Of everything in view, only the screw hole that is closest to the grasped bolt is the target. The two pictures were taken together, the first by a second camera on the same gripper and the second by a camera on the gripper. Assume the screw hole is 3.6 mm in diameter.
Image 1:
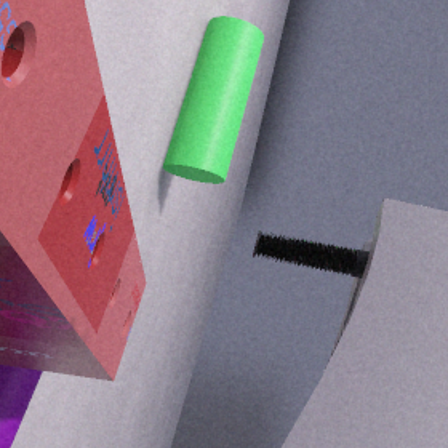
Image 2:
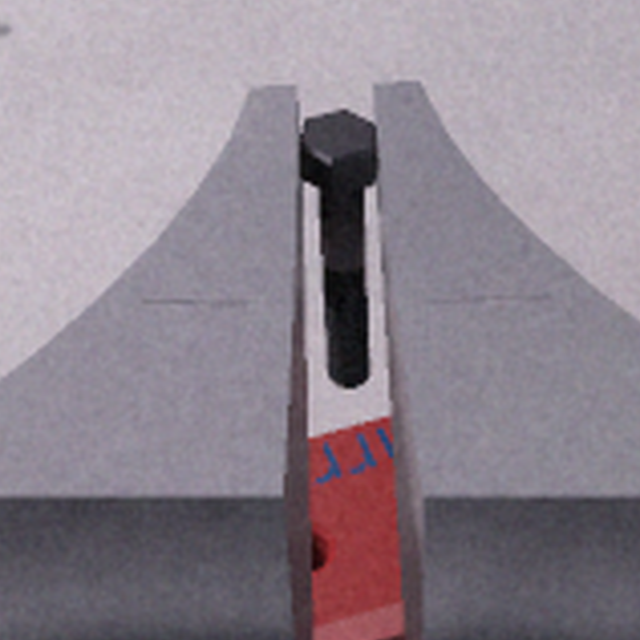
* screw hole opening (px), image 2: (305, 547)
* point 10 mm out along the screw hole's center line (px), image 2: (299, 456)

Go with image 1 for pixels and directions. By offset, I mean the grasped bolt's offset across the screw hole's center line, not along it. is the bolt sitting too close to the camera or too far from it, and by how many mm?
too far from the camera, 2.9 mm
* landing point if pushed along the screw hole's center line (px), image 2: (356, 547)
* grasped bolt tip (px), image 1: (255, 243)
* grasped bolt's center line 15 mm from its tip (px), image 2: (341, 205)
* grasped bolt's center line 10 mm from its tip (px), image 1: (347, 261)
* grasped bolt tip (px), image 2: (348, 373)
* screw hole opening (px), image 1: (70, 181)
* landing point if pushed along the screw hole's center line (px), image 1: (71, 207)
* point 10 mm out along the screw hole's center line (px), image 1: (176, 203)

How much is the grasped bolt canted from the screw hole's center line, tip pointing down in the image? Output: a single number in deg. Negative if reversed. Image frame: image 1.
0
